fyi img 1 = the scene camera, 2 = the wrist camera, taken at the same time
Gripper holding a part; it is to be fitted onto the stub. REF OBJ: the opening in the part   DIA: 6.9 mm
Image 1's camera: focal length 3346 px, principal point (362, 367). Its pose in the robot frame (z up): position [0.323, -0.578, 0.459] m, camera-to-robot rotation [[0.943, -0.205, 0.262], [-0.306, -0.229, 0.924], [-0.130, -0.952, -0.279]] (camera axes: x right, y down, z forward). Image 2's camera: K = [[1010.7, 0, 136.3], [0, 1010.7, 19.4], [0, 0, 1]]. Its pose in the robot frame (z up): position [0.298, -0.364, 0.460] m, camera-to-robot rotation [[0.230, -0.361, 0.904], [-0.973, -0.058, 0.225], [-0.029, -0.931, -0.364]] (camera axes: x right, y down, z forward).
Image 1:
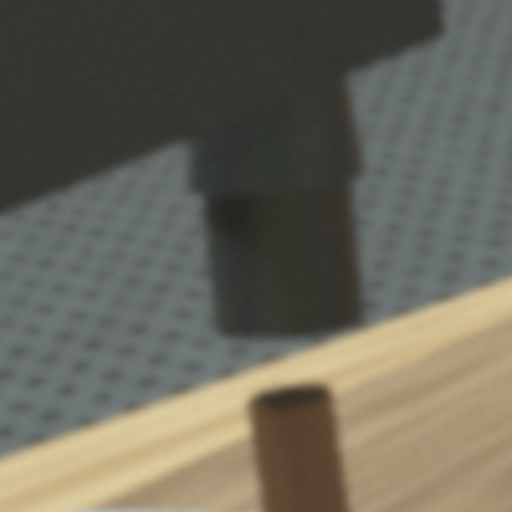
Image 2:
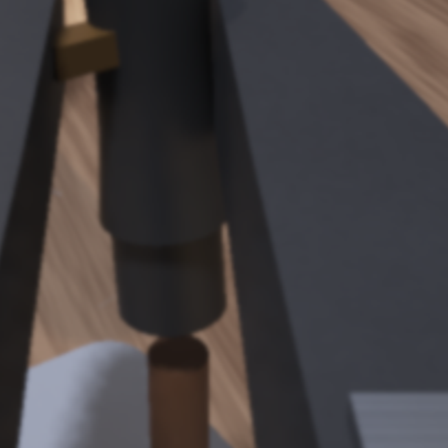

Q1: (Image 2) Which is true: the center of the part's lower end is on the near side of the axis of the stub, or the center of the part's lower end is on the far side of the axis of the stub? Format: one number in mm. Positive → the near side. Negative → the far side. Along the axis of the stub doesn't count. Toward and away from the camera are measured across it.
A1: -1.2
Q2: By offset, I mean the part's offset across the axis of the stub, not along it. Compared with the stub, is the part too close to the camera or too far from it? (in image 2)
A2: Too far
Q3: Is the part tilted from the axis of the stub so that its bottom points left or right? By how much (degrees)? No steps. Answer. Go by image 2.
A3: right, 3°
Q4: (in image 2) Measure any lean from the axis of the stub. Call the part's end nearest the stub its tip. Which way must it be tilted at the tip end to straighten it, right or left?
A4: left
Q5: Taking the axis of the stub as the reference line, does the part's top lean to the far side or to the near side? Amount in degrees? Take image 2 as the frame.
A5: far side, 5°
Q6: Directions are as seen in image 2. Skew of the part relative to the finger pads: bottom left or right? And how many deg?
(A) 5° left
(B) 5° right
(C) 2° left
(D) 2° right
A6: B
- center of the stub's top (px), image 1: (289, 395)
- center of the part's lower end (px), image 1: (290, 326)
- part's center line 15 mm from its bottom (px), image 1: (271, 127)
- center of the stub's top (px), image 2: (178, 353)
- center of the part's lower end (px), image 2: (172, 306)
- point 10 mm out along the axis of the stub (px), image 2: (176, 273)
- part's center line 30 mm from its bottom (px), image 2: (150, 33)
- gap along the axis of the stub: 5.0 mm
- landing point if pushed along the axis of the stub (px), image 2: (173, 346)
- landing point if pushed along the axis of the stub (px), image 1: (299, 390)
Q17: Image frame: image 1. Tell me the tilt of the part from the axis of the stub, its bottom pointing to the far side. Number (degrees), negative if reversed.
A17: -5
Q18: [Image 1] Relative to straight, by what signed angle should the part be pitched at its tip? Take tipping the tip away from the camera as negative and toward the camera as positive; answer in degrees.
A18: -5°
